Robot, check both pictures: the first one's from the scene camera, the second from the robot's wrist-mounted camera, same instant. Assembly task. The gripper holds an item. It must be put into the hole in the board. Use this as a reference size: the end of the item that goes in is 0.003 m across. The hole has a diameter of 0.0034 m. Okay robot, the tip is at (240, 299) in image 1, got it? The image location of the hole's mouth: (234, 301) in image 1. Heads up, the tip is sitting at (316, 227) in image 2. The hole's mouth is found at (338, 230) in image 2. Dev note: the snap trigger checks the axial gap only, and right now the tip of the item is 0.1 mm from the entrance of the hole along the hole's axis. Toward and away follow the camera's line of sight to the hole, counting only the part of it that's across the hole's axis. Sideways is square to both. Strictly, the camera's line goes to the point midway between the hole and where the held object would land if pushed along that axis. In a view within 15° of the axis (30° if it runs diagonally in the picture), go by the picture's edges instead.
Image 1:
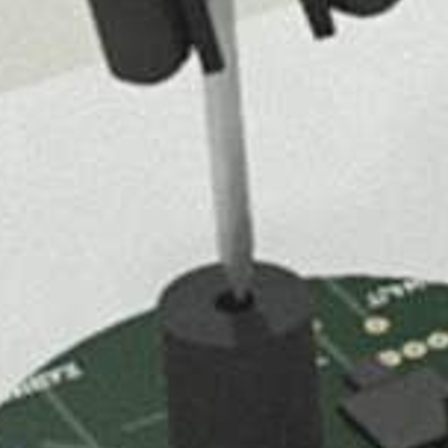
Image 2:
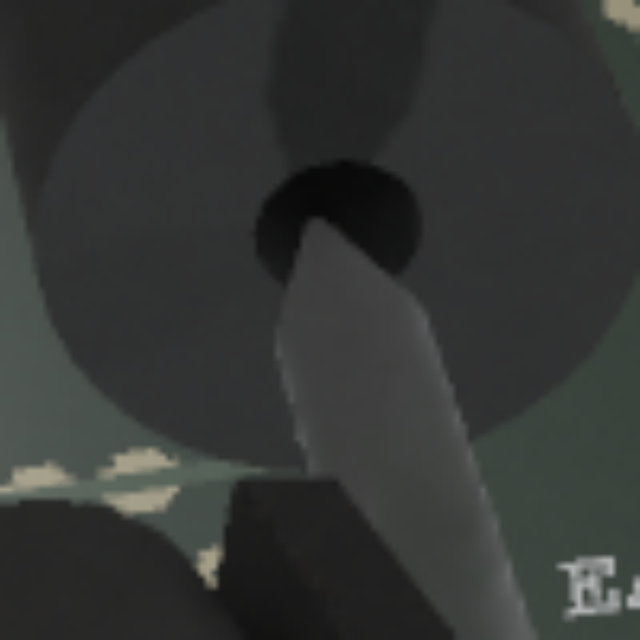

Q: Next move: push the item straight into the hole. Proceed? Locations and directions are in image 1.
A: Yes. It's lined up and straight, so push it straight in.
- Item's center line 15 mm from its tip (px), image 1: (225, 129)
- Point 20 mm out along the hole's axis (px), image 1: (213, 72)
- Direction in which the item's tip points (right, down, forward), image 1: [0.08, 0.95, 0.31]
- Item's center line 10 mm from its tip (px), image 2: (397, 485)
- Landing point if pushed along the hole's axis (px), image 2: (315, 223)
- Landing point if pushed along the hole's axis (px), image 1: (240, 301)
